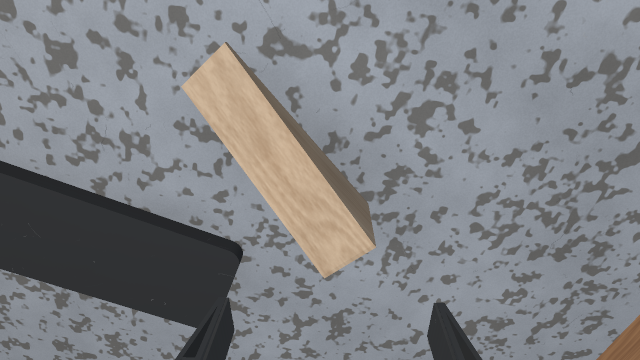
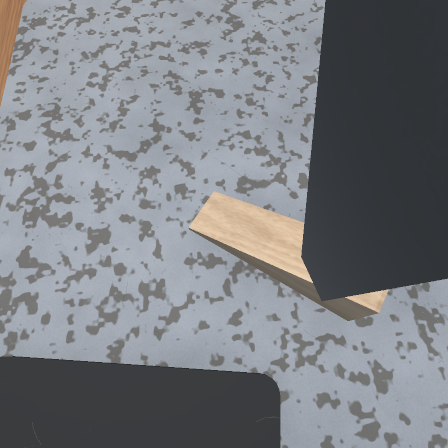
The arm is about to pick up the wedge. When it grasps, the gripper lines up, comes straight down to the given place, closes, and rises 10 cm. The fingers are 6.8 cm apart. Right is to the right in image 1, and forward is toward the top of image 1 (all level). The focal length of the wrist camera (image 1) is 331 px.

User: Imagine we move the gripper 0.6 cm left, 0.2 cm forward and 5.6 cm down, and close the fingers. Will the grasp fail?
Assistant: No.

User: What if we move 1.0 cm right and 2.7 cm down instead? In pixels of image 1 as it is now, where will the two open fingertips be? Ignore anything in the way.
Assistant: (273, 262) and (438, 265)

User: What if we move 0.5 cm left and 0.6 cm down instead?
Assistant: (223, 301) and (412, 306)
